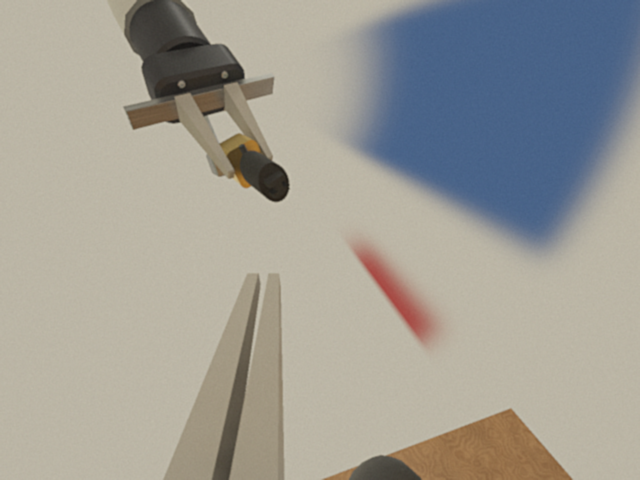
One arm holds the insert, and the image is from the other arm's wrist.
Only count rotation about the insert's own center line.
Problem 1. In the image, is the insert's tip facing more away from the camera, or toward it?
Toward
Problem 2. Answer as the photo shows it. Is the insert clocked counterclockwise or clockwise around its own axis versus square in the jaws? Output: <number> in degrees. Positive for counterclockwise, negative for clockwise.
12
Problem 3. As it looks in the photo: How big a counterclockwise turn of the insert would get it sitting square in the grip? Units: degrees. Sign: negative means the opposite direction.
-12
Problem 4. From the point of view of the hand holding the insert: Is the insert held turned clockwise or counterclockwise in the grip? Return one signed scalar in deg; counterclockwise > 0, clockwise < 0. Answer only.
-12
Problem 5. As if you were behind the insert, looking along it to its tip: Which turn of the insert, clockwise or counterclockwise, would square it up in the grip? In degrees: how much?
12° counterclockwise
